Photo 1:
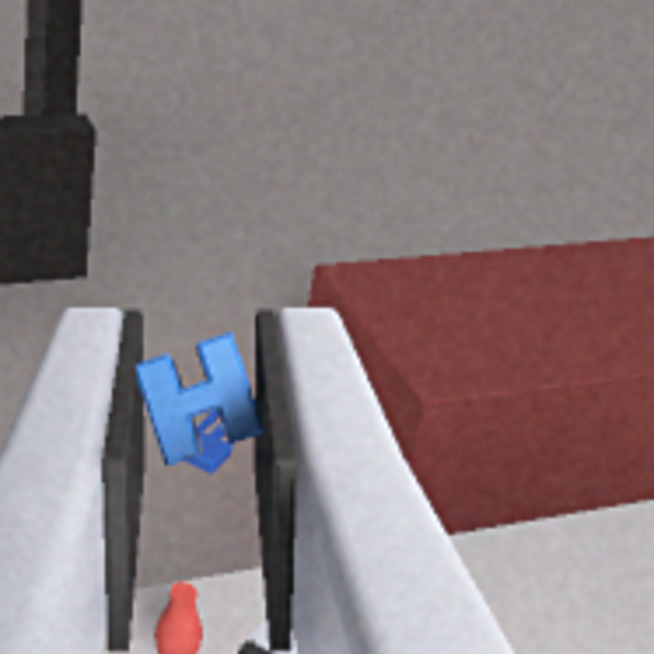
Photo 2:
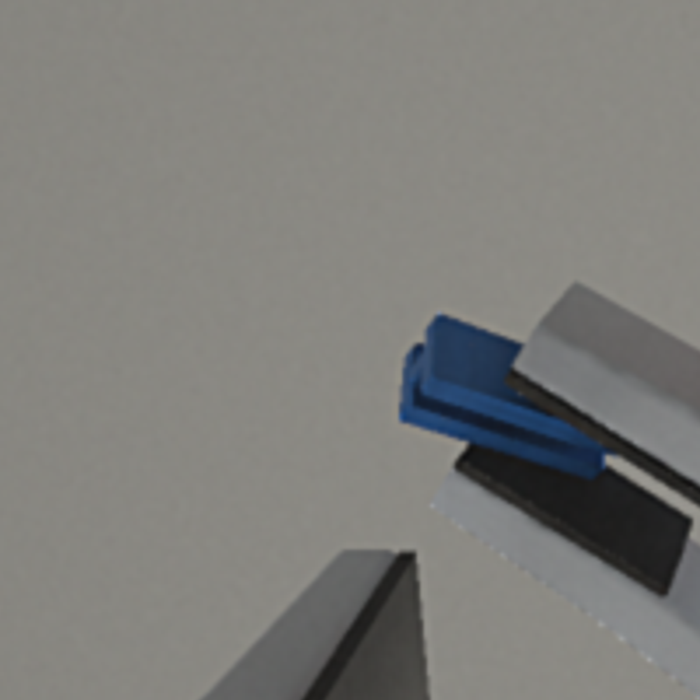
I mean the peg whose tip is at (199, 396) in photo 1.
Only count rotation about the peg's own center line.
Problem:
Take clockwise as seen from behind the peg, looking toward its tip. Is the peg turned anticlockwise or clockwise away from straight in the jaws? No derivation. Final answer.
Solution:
anticlockwise
